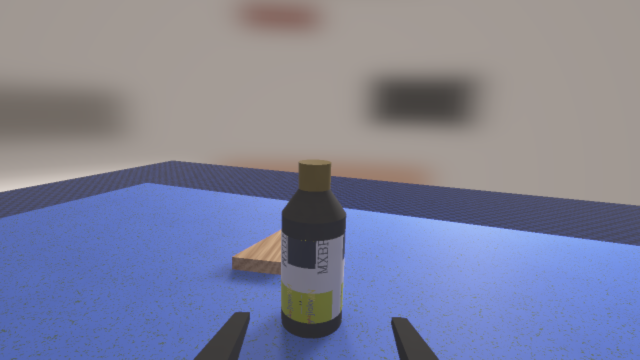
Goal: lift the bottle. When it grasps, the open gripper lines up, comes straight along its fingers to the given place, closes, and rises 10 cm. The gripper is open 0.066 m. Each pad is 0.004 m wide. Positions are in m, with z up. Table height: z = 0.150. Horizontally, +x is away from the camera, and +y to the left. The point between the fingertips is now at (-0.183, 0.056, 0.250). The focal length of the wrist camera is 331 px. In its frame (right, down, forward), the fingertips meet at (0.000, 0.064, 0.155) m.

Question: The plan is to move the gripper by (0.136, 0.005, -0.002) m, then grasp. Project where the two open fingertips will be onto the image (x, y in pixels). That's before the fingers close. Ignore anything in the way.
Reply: (276, 220) and (352, 223)

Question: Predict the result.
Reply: It's held firmly, and lifts cleanly.

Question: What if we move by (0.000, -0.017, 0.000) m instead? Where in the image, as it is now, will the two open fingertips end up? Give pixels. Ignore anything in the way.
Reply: (285, 316) and (426, 320)

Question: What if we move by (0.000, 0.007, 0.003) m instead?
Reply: (235, 308) and (377, 313)
